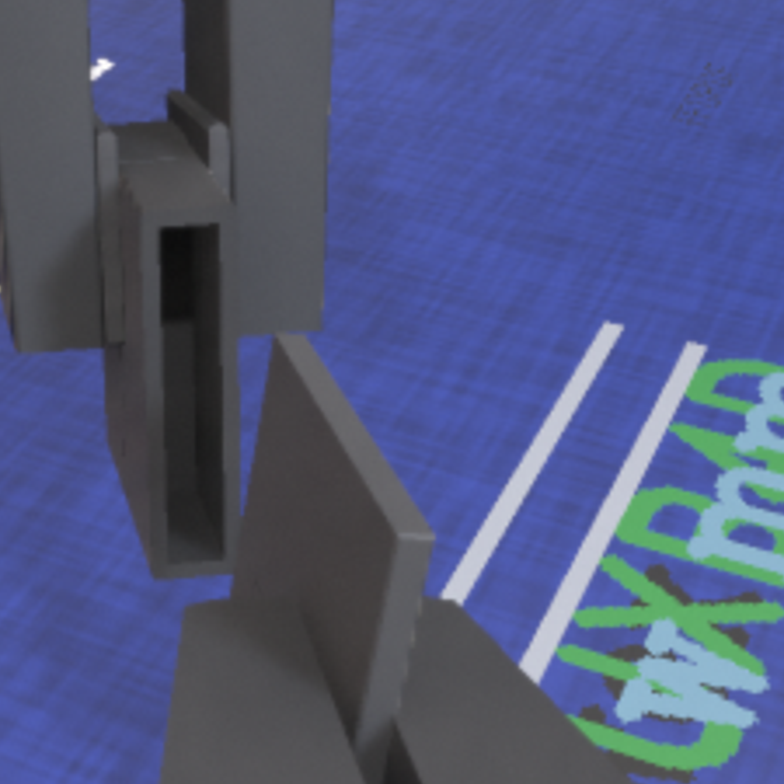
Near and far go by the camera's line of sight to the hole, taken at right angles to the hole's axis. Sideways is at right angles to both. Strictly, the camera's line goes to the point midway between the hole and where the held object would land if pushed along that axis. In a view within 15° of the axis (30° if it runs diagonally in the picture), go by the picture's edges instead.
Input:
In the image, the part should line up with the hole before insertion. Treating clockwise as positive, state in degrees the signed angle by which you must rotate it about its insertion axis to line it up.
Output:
-10°

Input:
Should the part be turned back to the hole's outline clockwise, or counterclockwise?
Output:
counterclockwise

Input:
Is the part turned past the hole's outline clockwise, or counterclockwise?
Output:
clockwise

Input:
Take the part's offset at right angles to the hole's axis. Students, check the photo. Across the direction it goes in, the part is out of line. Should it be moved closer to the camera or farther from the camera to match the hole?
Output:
Closer

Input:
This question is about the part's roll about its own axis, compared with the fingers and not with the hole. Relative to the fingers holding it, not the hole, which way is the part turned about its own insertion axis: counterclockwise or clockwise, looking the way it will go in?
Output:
Clockwise

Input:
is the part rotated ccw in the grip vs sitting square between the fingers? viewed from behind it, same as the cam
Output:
no

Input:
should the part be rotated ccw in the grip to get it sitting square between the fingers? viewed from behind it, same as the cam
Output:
yes

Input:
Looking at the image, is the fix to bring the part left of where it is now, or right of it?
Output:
The fix is to bring it left.

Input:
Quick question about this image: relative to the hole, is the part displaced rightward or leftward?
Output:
It's displaced rightward.
